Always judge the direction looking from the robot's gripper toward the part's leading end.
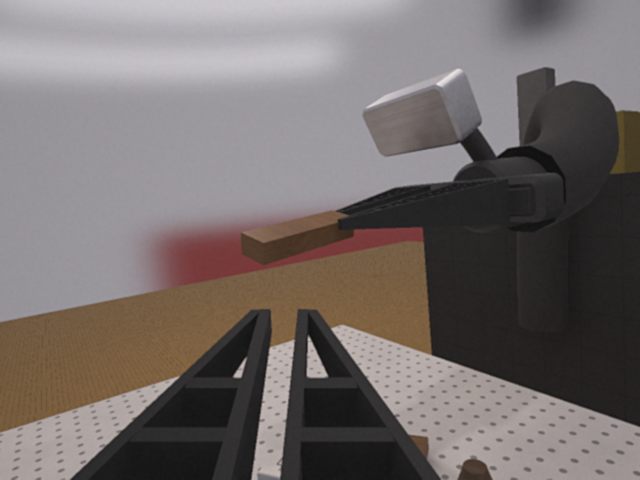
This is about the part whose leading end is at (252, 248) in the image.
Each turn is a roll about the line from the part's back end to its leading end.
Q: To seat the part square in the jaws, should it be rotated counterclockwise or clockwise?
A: clockwise
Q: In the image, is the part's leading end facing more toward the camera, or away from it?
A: toward
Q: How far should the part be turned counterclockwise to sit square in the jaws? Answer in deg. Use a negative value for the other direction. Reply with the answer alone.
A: -16
